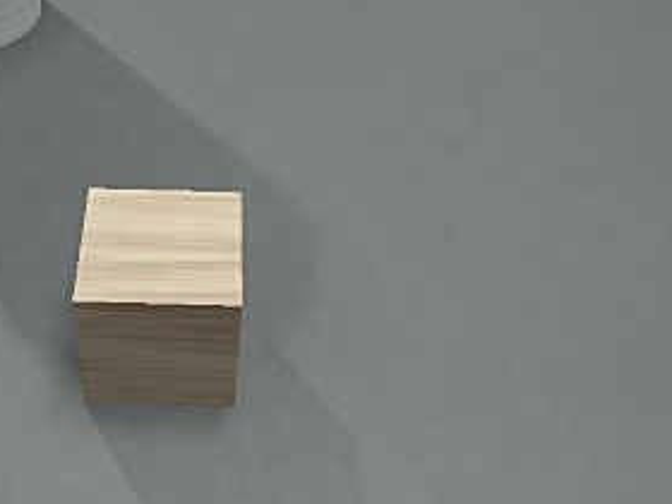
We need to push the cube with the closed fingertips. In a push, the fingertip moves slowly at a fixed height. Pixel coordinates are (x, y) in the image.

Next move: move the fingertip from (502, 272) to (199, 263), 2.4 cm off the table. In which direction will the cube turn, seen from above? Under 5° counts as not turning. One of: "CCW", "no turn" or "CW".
no turn
